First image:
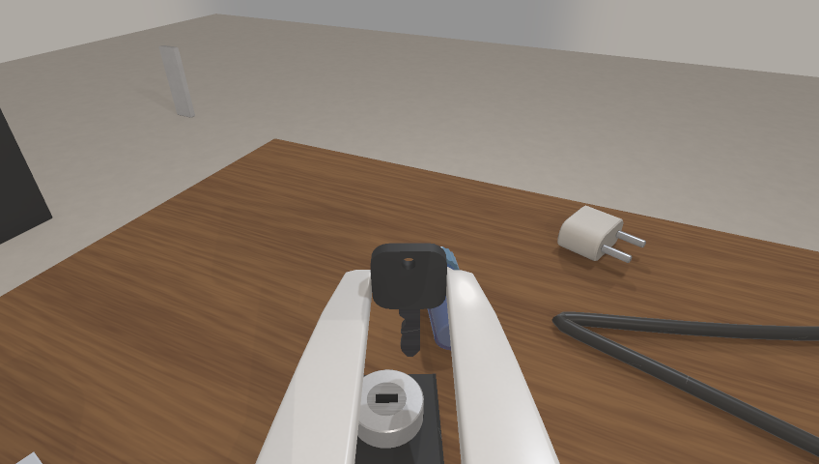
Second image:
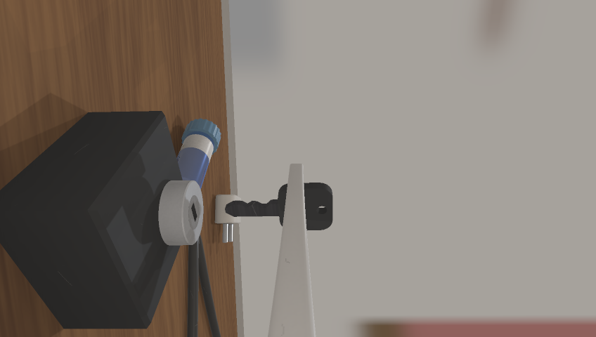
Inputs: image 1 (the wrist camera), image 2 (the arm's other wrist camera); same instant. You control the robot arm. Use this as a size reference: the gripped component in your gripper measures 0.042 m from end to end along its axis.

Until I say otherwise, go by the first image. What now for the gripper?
Shift the gripped component 7.6 mm left and 10.4 mm to the near side. Then slide it straight in.
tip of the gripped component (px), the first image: x=410, y=353
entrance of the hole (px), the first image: x=386, y=398
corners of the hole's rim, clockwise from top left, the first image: x=375, y=394, x=397, y=393, x=397, y=402, x=375, y=403
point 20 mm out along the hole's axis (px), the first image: x=385, y=354
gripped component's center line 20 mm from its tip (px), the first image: x=409, y=307
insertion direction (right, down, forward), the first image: [-0.01, 0.83, 0.56]
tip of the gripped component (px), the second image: x=225, y=208
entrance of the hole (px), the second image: x=194, y=212
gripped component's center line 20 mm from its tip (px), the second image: x=276, y=207
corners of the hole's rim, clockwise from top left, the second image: x=193, y=202, x=197, y=216, x=194, y=222, x=191, y=208
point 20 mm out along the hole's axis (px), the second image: x=249, y=211
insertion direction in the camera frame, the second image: [-1.00, 0.01, 0.03]
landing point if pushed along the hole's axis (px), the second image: x=204, y=208
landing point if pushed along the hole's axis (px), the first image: x=410, y=371
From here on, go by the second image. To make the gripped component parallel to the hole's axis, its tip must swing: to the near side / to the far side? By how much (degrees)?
1° to the near side
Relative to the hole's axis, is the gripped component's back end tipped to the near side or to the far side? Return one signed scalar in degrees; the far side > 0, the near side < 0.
-1
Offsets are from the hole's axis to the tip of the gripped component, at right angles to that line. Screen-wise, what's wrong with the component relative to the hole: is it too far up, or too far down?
It's too far up on the screen.
